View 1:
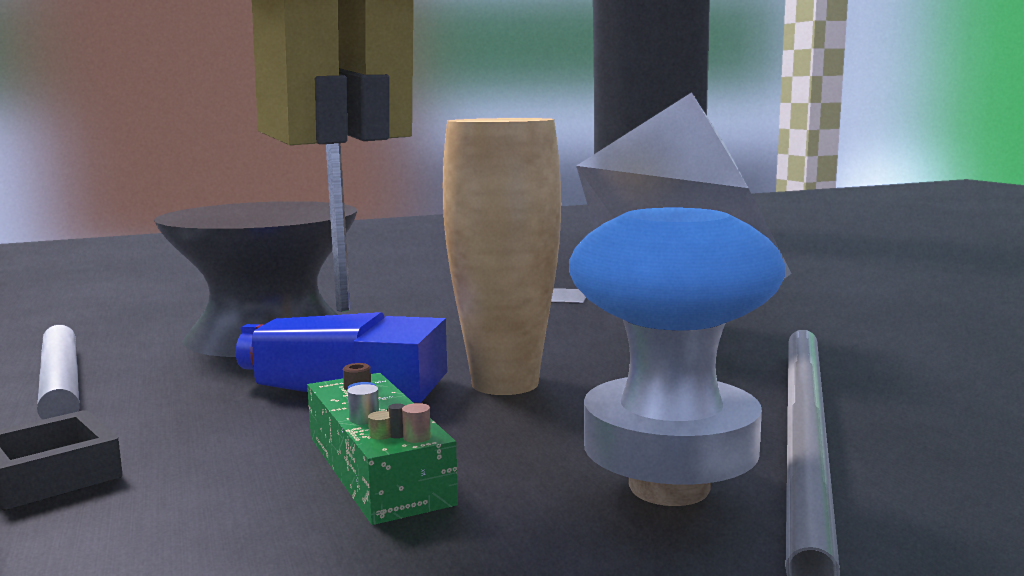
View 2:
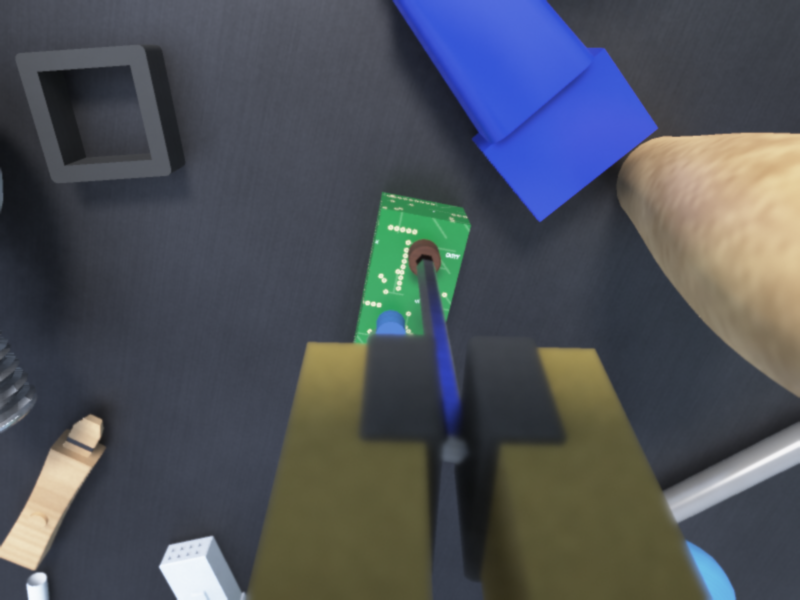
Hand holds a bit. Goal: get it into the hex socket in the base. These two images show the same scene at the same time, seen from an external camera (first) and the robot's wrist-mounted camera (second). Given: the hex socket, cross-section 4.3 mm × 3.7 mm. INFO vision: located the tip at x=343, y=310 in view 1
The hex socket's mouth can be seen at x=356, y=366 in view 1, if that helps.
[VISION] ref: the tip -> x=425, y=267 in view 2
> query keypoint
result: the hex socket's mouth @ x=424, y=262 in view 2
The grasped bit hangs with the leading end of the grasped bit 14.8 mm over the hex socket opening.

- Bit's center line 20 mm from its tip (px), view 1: x=338, y=235
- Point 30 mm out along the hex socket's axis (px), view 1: x=350, y=255
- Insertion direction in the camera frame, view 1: [0.01, 0.98, 0.22]
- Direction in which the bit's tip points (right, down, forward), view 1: [0.02, 0.98, 0.22]
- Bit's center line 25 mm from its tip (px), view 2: x=434, y=323
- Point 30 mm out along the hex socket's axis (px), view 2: x=434, y=321
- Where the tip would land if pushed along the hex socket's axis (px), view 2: x=422, y=244
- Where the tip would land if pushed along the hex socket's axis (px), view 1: x=346, y=363
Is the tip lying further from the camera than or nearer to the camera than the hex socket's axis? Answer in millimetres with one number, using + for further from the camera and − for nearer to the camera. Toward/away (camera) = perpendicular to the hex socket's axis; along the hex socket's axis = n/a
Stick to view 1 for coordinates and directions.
3.5
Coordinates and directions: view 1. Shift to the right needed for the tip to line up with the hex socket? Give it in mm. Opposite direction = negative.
2.5
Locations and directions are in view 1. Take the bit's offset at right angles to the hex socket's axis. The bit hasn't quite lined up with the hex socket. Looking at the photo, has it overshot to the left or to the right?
It has overshot to the left.
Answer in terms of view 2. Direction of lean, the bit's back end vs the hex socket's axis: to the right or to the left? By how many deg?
0 degrees
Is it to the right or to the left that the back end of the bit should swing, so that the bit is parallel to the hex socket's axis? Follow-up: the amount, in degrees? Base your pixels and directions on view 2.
0 degrees
